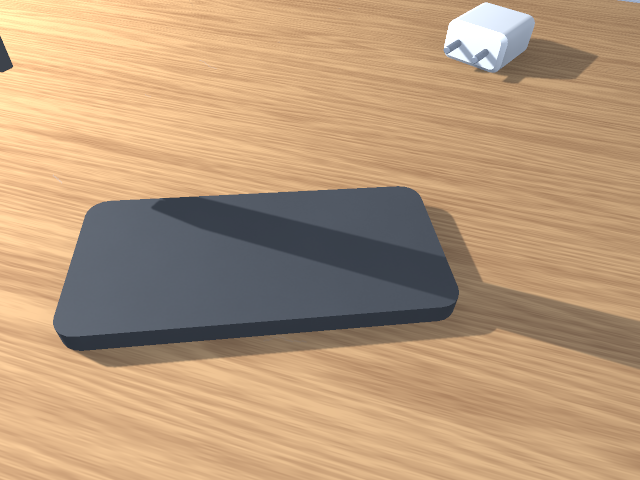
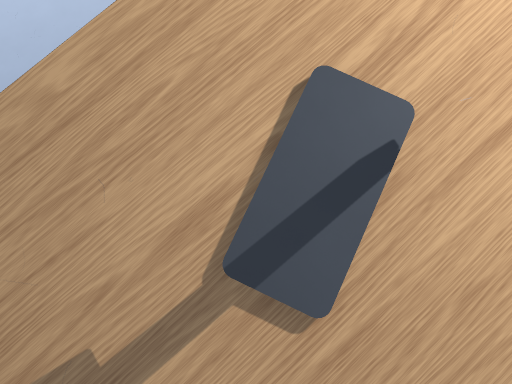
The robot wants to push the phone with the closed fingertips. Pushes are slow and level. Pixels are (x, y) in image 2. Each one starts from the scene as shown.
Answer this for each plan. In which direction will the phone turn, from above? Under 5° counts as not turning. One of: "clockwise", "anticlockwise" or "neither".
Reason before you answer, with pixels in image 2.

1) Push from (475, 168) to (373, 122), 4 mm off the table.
Center of mass: (319, 187)
Looking along the push, its line passes 50 mm right of the center of mass.
Pushing on the right turns it counterclockwise.
Answer: anticlockwise

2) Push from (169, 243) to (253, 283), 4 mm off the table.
Center of mass: (319, 187)
Looking along the push, its line passes 67 mm right of the center of mass.
Pushing on the right turns it counterclockwise.
Answer: anticlockwise

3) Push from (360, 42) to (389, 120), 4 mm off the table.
Center of mass: (319, 187)
Looking along the push, its line passes 53 mm left of the center of mass.
Pushing on the left turns it clockwise.
Answer: clockwise

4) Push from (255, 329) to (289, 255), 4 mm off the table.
Center of mass: (319, 187)
The line of the push goes through the center of mass.
That leaves almost no lever to turn it.
Answer: neither

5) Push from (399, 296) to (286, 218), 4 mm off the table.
Center of mass: (319, 187)
Looking along the push, its line passes 27 mm left of the center of mass.
Pushing on the left turns it clockwise.
Answer: clockwise

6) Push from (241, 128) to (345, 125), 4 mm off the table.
Center of mass: (319, 187)
Looking along the push, its line passes 37 mm left of the center of mass.
Pushing on the left turns it clockwise.
Answer: clockwise

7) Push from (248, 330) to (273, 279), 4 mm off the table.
Center of mass: (319, 187)
The line of the push goes through the center of mass.
That leaves almost no lever to turn it.
Answer: neither

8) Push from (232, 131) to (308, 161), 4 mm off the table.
Center of mass: (319, 187)
Looking along the push, its line passes 12 mm left of the center of mass.
Pushing on the left turns it clockwise.
Answer: clockwise
